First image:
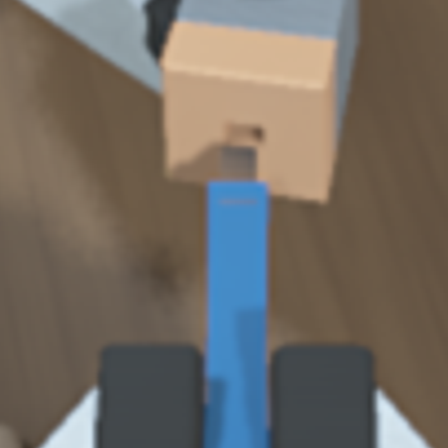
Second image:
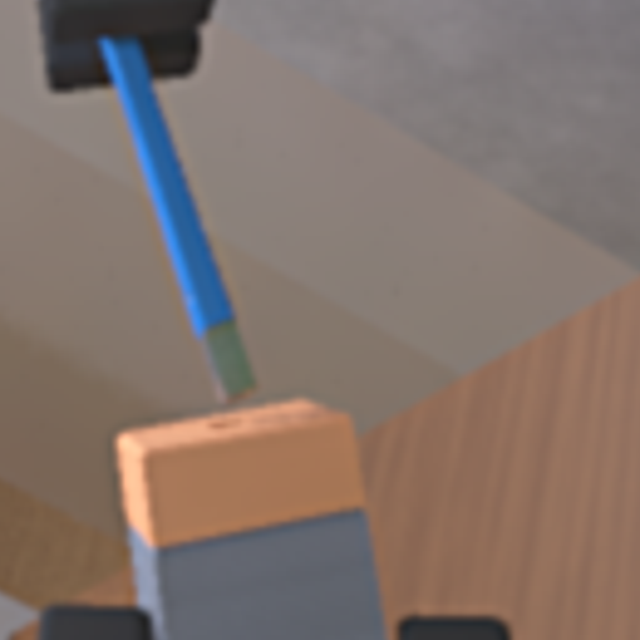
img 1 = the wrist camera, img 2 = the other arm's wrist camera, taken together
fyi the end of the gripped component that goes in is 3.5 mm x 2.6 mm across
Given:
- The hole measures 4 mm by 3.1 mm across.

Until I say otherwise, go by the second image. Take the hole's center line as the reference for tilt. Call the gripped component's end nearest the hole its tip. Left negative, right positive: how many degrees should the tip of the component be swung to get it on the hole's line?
-11°
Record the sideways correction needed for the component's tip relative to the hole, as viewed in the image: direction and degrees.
Left, 11°
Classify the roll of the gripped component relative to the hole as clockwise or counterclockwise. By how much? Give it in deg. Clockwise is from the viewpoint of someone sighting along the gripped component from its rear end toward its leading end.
Unclear from this view: somewhere between 23° clockwise and 7° counterclockwise. I'd look again from closer, or from another side.
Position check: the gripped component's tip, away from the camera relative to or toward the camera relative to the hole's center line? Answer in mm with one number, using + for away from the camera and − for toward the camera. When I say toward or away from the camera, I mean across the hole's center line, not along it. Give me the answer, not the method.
0.0
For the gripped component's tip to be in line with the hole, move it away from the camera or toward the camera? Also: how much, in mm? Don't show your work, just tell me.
0.0 mm
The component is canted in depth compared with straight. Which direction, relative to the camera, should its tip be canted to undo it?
Away from the camera
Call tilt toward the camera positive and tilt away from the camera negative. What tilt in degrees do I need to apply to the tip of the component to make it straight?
-10°
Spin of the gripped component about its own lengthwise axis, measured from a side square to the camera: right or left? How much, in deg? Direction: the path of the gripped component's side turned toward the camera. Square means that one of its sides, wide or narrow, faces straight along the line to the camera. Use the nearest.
Can't tell exactly from this view: somewhere between 9° left and 41° right. I'd look again from closer, or from another side.
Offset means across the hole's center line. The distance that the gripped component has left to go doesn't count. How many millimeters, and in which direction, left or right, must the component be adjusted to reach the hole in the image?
1.2 mm, left
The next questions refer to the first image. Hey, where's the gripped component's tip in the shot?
[238, 157]
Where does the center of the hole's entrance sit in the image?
[243, 135]
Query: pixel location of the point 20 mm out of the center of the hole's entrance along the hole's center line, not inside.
[199, 305]
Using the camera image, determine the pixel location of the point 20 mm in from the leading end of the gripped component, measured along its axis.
[237, 306]
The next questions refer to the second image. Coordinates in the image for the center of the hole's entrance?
[228, 423]
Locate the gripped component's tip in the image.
[240, 397]
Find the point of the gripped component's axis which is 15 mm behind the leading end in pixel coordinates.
[177, 211]
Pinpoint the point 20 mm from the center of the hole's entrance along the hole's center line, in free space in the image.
[190, 160]
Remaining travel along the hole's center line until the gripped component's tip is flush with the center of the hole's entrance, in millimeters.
1.8 mm
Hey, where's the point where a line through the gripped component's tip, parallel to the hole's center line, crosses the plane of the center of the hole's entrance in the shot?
[243, 421]
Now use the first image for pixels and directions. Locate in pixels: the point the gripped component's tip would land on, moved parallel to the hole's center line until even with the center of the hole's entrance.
[241, 144]
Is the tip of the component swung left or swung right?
It's swung left.
